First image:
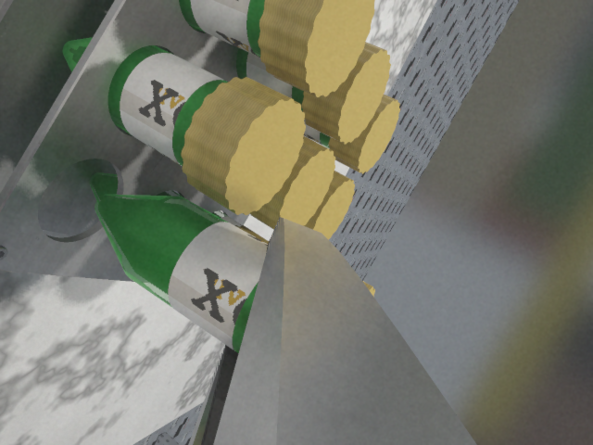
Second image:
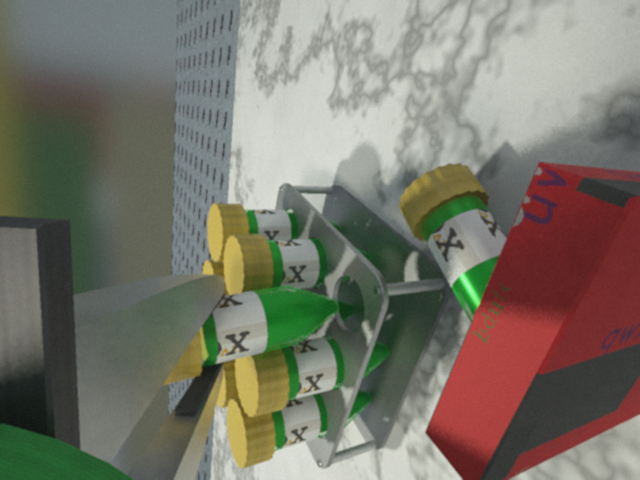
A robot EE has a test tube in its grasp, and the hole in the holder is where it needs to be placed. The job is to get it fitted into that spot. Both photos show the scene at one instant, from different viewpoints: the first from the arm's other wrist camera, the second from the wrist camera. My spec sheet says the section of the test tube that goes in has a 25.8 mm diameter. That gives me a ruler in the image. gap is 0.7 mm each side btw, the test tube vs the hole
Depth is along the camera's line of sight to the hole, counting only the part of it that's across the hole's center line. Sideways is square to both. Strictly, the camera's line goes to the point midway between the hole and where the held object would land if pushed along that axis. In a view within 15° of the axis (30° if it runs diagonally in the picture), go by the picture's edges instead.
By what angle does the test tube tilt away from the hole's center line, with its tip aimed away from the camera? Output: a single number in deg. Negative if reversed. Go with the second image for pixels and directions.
-1.5
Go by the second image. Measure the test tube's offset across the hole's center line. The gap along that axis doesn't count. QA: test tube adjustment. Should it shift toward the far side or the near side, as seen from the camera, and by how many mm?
Near side, 3.3 mm
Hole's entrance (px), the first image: (84, 201)
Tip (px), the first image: (104, 204)
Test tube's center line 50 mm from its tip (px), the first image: (237, 286)
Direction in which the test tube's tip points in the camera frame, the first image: [-0.83, -0.43, 0.37]
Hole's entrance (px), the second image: (347, 304)
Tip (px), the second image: (335, 305)
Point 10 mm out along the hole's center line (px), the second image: (329, 306)
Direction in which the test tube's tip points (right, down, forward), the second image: [0.88, -0.09, 0.47]
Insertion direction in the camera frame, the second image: [0.87, -0.03, 0.49]
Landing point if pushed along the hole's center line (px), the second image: (343, 304)
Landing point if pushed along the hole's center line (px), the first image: (94, 197)
